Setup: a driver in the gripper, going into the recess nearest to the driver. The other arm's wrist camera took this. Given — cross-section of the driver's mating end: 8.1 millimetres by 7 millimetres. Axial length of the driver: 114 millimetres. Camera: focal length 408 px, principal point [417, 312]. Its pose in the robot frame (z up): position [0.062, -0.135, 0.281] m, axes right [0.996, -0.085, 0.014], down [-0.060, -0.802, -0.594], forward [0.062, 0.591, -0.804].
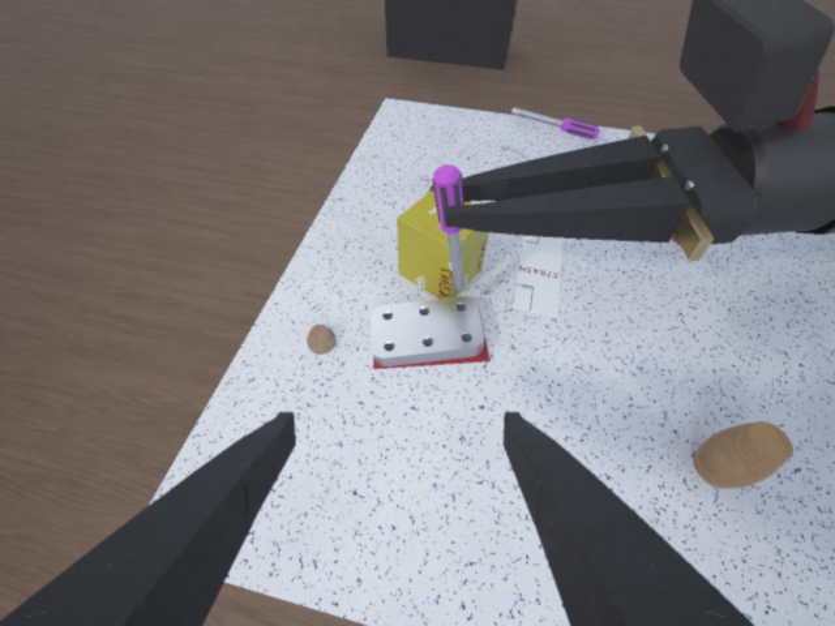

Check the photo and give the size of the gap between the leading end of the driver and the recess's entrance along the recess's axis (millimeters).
17.1 mm

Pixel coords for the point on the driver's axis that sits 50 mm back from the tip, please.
[454, 245]

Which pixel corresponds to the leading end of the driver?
[459, 287]

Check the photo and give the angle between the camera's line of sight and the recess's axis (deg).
37°

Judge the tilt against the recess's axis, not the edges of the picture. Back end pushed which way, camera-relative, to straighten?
Away from the camera.

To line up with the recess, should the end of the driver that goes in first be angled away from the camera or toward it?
toward

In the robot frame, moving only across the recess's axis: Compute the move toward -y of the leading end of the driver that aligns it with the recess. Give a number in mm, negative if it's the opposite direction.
6.6

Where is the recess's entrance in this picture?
[461, 306]

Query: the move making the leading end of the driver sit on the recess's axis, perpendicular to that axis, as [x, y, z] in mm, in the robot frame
[0.3, -6.6, 0.0]

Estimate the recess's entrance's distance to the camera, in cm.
33.0 cm

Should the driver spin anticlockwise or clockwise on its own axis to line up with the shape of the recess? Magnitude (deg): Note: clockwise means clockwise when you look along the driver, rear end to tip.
Unclear from this view: probably between 8° clockwise and 30° anticlockwise. A closer look or another angle would help.

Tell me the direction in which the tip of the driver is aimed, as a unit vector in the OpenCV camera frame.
[0.15, 0.50, 0.85]

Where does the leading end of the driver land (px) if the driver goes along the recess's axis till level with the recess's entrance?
[459, 300]

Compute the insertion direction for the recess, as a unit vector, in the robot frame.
[0.10, 0.00, -1.00]

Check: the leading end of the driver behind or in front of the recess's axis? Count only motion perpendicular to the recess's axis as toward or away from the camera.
Behind

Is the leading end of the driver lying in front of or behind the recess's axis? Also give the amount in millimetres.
Behind, 6.5 mm
